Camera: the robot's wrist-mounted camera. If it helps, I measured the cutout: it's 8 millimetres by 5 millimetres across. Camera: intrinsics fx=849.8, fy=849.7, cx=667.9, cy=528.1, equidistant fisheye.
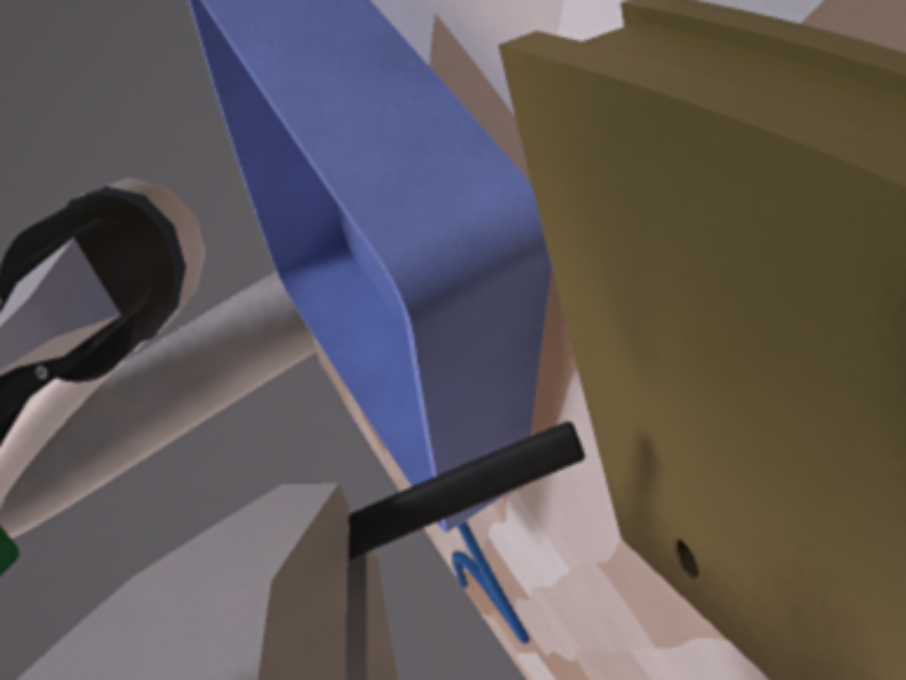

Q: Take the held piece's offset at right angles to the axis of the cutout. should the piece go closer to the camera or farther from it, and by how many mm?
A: farther from the camera, 20 mm
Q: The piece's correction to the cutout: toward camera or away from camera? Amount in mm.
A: Away from camera, 20 mm.
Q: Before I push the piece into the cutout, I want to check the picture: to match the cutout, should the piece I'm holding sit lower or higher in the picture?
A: lower
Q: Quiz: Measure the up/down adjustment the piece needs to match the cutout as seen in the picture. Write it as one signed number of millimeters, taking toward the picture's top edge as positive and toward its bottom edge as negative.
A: -21 mm
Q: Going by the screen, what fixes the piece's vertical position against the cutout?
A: Bring it lower
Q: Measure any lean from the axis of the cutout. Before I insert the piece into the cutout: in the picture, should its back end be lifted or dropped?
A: Dropped
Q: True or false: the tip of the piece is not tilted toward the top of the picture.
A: True
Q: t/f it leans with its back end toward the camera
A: false
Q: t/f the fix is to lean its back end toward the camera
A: true
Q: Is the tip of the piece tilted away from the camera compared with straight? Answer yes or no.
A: no
